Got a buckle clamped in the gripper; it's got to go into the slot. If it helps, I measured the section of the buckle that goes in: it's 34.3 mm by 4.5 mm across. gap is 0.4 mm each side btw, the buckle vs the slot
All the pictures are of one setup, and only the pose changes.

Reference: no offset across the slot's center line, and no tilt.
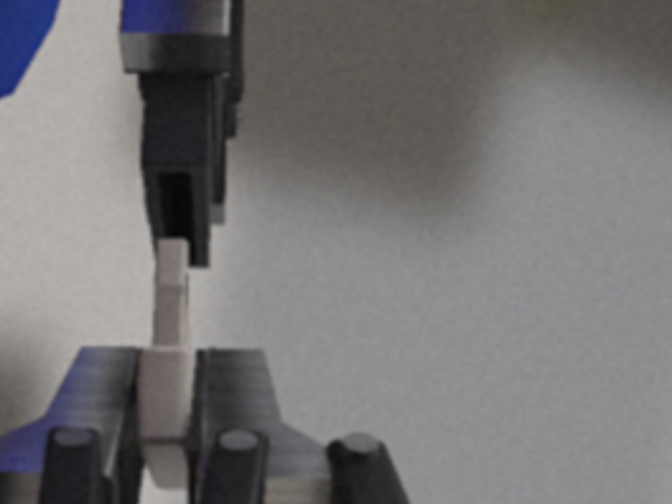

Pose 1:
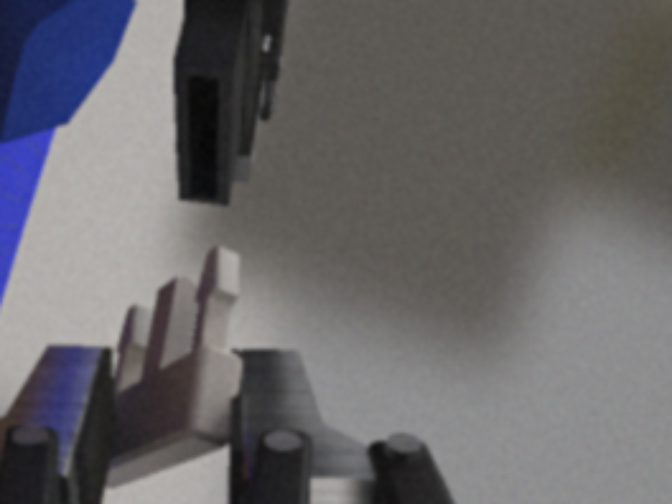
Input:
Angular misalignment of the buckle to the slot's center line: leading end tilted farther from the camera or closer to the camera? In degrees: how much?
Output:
closer, 1°
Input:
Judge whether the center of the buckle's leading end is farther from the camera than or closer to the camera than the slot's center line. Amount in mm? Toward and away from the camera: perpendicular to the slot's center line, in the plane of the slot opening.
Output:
farther, 2.3 mm
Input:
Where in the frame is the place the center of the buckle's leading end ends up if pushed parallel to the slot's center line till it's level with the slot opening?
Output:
(204, 150)

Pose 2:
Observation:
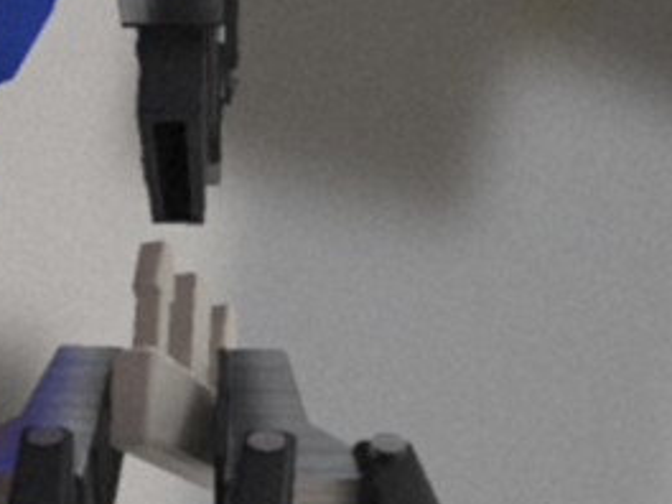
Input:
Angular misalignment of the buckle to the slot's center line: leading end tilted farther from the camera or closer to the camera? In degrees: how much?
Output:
0°
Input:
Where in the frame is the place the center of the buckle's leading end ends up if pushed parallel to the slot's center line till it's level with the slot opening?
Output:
(195, 175)

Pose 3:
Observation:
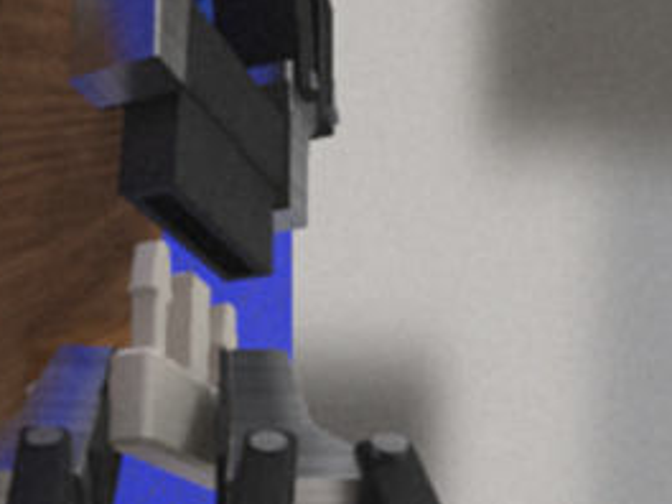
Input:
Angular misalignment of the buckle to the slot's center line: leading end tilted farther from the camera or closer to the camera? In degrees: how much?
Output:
0°
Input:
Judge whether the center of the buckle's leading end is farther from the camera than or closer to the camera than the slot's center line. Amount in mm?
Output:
closer, 3.8 mm
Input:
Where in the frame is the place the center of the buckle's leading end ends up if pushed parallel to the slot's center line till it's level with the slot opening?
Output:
(191, 229)

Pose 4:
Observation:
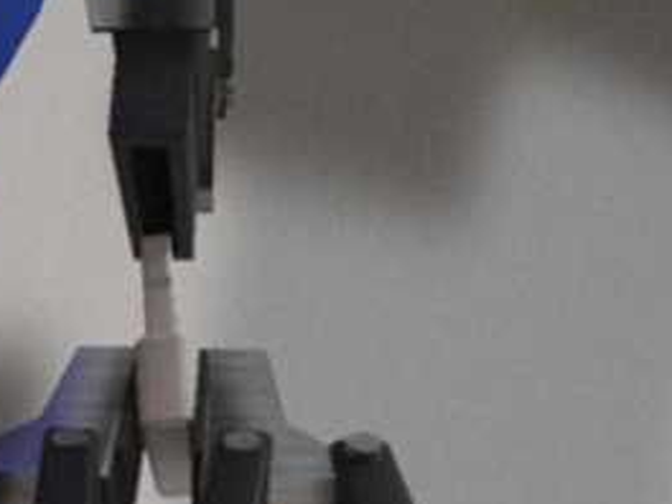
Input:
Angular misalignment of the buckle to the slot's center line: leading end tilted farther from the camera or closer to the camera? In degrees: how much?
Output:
farther, 6°
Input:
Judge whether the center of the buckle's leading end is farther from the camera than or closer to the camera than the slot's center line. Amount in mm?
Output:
farther, 21.3 mm
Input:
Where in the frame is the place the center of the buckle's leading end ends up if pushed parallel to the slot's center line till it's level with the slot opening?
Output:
(161, 264)

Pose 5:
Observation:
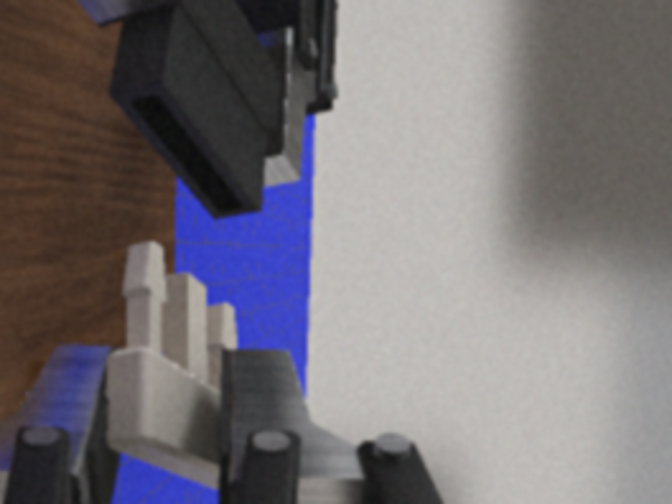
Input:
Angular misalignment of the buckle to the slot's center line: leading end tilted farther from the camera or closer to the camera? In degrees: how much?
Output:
closer, 5°
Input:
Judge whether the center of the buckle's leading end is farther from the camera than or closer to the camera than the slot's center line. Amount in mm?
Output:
farther, 2.3 mm
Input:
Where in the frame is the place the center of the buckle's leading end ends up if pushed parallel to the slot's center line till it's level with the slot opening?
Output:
(197, 166)

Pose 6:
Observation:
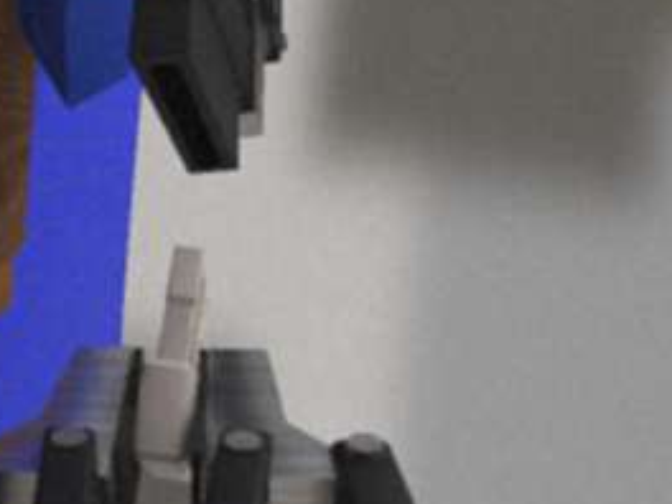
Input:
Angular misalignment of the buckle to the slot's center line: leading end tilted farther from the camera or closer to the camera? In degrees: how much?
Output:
closer, 7°
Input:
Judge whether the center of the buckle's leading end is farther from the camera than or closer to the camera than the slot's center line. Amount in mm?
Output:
closer, 2.4 mm
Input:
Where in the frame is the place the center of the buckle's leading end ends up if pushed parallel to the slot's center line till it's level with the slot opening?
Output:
(199, 113)

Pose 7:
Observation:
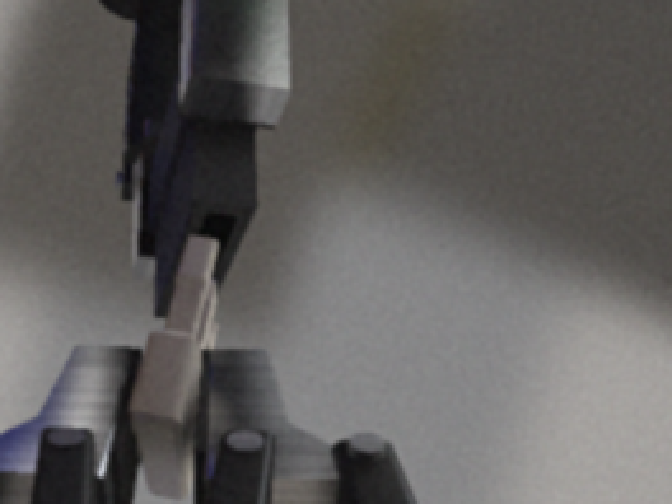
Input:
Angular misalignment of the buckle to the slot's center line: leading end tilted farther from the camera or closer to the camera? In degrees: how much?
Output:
closer, 1°
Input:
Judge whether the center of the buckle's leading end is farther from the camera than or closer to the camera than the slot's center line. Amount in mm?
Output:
closer, 4.7 mm
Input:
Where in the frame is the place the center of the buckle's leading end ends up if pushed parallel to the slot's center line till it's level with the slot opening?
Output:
(204, 255)
